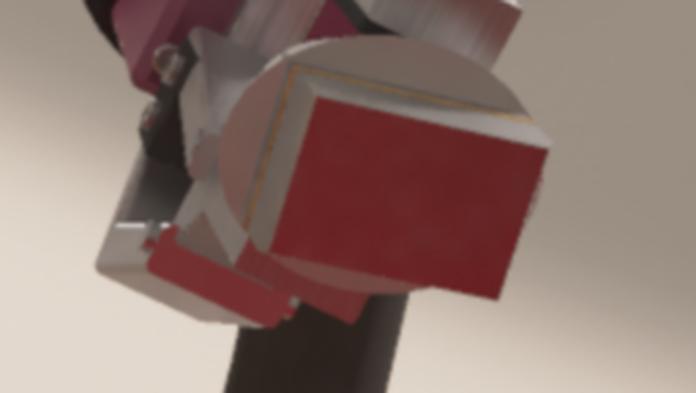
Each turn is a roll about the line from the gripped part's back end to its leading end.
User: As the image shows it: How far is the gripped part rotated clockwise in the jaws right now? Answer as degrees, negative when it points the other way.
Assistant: -12
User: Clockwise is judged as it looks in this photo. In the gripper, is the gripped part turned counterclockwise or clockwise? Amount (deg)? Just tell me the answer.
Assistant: Counterclockwise, 12 deg
